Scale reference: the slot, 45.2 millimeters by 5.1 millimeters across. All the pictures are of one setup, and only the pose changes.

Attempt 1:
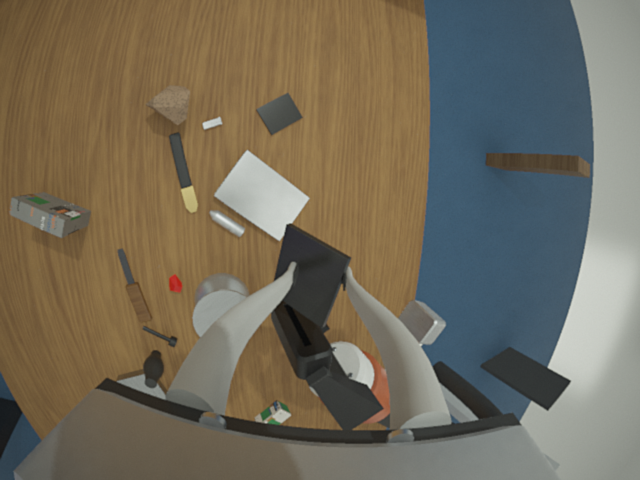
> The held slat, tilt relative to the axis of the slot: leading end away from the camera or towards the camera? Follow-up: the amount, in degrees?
2 degrees away
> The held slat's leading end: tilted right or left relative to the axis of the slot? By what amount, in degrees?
11 degrees left
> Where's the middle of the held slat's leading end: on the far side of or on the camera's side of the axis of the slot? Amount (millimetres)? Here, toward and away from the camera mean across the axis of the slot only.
2.9 mm to the camera's side
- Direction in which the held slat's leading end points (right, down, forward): [-0.26, 0.86, 0.43]

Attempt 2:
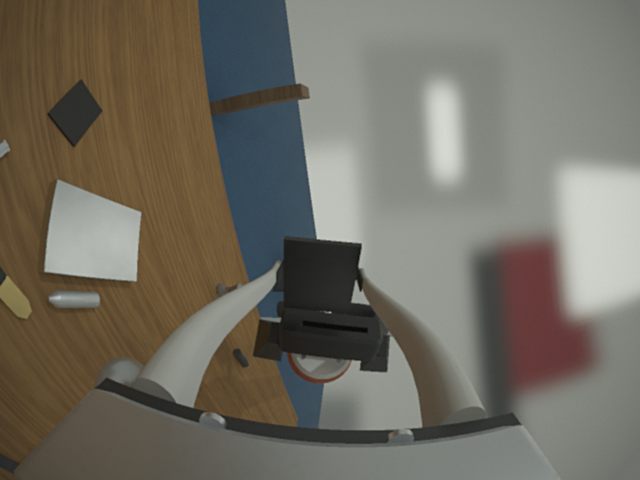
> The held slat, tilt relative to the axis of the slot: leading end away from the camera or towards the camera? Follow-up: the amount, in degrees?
0 degrees
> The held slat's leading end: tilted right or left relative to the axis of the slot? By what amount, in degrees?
2 degrees right
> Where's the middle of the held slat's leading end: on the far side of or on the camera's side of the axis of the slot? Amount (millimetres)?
4.5 mm to the far side
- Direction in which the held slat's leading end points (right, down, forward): [-0.08, 0.87, 0.49]

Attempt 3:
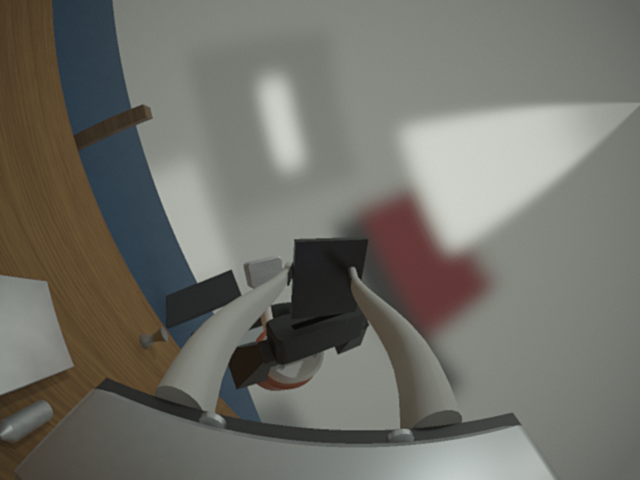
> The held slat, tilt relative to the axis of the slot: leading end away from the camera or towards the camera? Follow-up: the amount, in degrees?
5 degrees towards
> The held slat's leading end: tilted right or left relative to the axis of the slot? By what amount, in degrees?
0 degrees
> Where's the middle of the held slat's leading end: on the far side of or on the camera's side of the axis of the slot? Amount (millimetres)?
4.3 mm to the camera's side
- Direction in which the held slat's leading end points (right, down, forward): [-0.09, 0.93, 0.36]

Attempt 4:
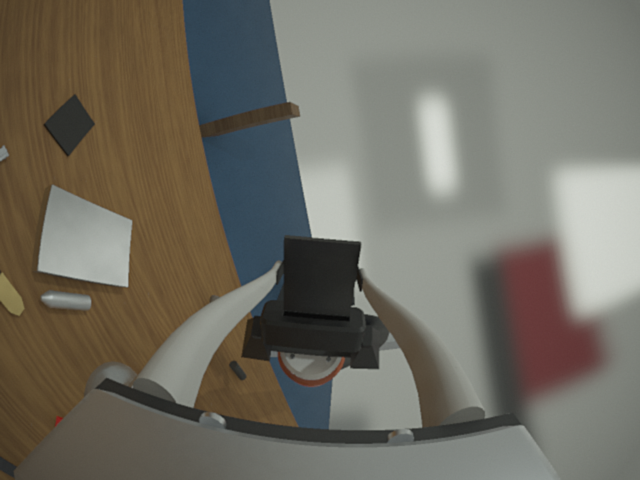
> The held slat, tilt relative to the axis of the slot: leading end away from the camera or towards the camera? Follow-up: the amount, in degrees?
0 degrees
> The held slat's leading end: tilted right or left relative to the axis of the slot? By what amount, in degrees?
0 degrees
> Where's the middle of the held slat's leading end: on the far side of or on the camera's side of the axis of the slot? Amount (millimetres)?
0.0 mm
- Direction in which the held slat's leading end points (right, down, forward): [-0.08, 0.90, 0.43]

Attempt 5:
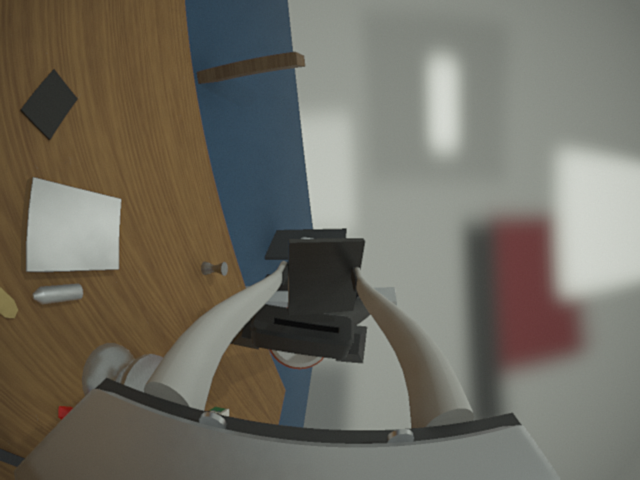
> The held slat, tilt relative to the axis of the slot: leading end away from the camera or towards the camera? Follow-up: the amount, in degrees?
10 degrees towards
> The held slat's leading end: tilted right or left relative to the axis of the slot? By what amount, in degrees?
6 degrees right
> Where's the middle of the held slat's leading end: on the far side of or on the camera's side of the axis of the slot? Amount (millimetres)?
5.9 mm to the far side
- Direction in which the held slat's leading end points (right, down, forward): [-0.08, 0.90, 0.43]

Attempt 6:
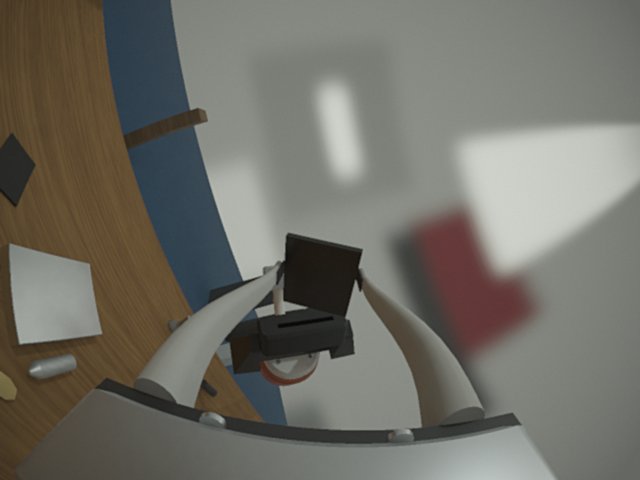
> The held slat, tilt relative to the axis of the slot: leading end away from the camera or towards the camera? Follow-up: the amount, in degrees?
7 degrees away
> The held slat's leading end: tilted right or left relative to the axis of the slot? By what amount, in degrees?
3 degrees left
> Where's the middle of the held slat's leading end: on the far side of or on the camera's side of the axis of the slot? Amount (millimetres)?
16.1 mm to the camera's side
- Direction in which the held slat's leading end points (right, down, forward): [-0.12, 0.84, 0.53]

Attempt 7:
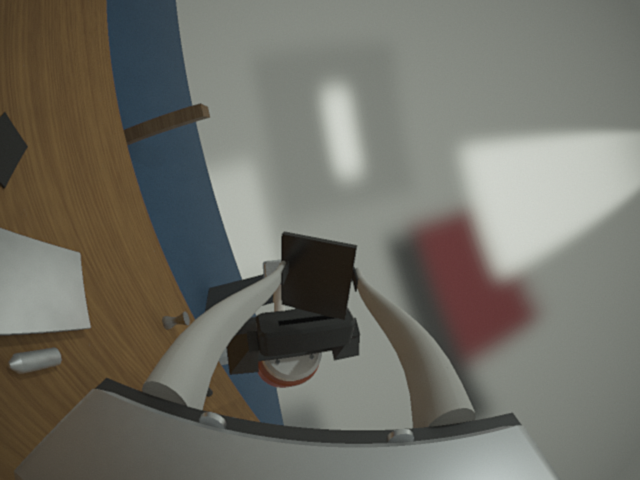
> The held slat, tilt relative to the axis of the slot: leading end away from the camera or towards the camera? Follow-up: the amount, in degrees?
0 degrees
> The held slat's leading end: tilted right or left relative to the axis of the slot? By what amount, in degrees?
1 degree right
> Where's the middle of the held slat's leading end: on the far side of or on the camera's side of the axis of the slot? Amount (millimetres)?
7.0 mm to the camera's side
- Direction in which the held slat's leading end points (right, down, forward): [-0.08, 0.90, 0.43]

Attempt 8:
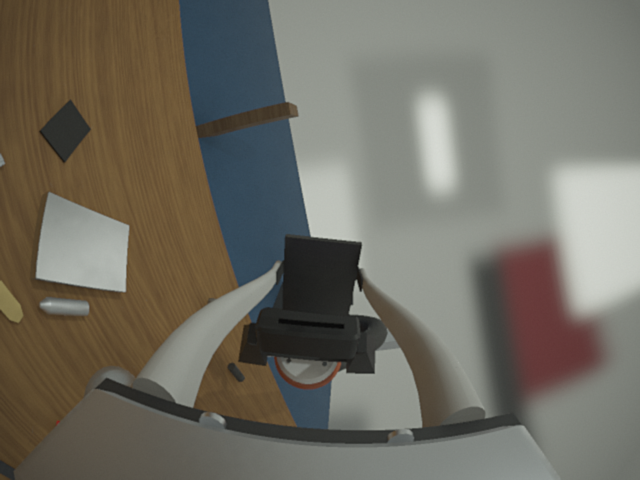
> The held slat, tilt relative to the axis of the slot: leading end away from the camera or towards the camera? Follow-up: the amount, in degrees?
2 degrees towards
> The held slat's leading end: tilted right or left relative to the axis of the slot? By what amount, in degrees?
1 degree left
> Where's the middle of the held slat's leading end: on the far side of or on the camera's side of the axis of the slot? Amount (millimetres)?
1.6 mm to the far side
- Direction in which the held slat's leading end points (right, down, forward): [-0.10, 0.91, 0.41]
